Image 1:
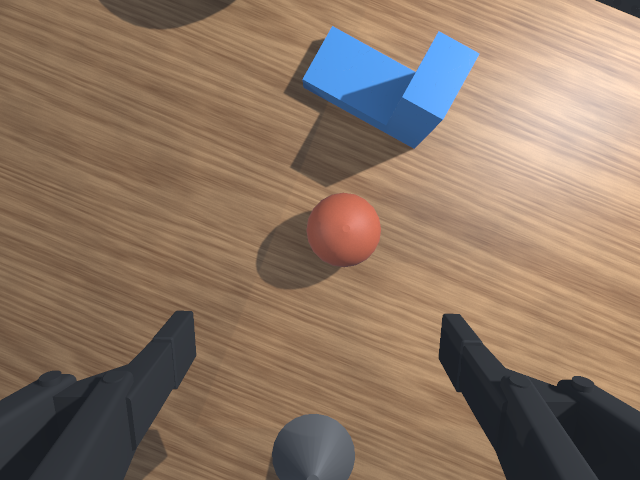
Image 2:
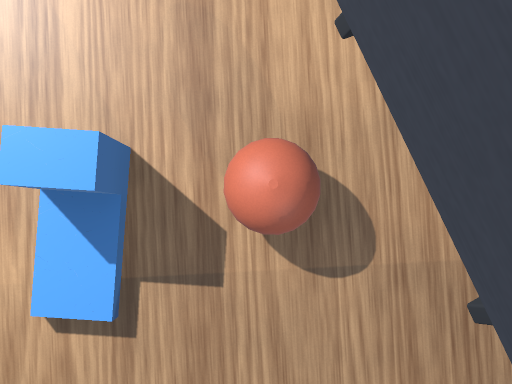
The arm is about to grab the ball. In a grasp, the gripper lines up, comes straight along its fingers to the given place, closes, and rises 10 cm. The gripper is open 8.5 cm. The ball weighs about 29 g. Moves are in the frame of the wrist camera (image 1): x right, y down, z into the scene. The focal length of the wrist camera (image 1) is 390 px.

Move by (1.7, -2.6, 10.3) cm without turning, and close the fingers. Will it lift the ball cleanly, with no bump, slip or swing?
Yes.

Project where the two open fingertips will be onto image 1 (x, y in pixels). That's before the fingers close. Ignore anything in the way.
(277, 251) and (416, 252)

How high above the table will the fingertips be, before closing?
2.3 cm

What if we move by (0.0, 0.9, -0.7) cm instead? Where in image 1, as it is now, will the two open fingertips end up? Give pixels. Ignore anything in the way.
(188, 367) and (446, 370)

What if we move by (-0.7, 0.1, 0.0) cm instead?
(175, 337) and (420, 340)

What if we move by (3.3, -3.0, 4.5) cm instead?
(297, 245) and (480, 247)

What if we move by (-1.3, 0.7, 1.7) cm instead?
(175, 341) and (392, 344)
